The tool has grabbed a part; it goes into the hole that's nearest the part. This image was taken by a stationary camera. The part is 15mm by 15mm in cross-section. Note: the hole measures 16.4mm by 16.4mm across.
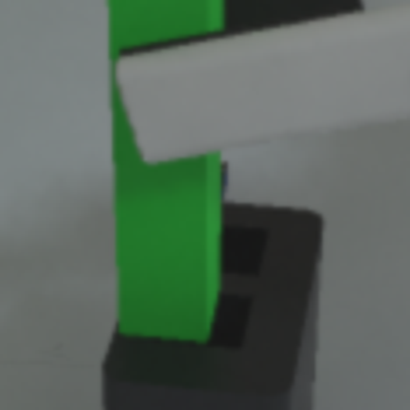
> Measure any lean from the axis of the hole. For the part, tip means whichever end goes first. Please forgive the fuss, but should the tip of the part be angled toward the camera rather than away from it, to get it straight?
Yes

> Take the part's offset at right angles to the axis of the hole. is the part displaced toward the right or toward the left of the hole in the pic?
toward the left

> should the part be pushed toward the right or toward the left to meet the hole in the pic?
toward the right
